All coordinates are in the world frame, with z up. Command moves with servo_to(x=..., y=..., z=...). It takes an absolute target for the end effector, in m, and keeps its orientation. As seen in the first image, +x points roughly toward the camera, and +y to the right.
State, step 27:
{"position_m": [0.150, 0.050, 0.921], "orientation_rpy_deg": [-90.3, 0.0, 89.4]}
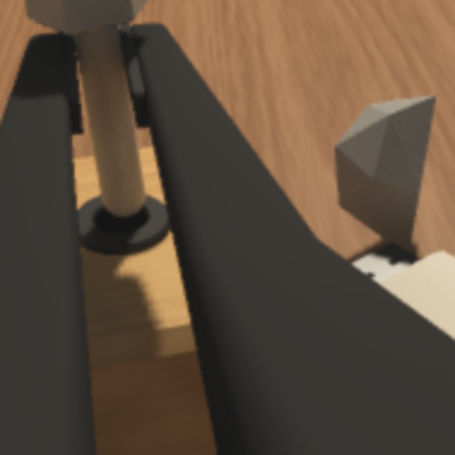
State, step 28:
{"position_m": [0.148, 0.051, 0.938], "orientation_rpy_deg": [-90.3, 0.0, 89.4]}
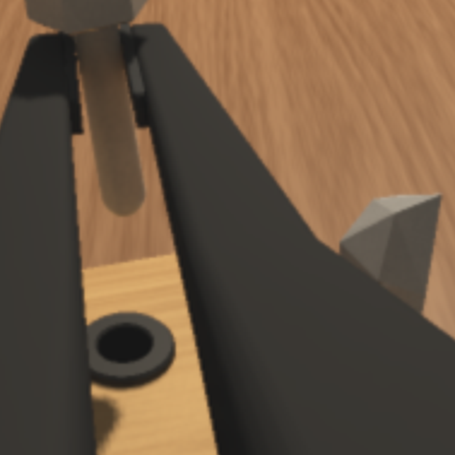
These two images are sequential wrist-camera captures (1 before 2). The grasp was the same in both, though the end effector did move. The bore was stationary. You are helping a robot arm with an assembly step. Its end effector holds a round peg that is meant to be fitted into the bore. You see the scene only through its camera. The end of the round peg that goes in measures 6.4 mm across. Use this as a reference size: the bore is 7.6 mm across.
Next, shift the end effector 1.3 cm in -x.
servo_to(x=0.135, y=0.051, z=0.938)
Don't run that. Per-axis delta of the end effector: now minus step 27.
[-0.002, 0.001, 0.017]
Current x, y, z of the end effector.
[0.148, 0.051, 0.938]
